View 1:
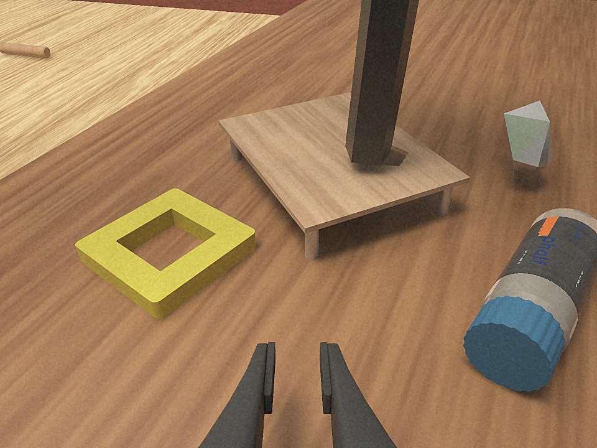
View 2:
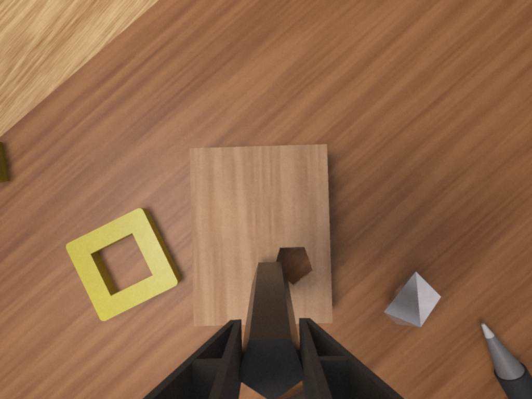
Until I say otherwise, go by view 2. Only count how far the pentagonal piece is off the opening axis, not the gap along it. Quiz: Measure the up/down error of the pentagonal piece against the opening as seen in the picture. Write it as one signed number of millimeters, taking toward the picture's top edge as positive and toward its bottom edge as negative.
-5 mm

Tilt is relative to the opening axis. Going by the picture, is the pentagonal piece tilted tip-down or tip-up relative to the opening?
tip-up

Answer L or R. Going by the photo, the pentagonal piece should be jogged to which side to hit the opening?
R

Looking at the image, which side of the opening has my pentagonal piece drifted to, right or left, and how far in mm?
Left, 12 mm

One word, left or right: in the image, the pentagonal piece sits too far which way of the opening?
left
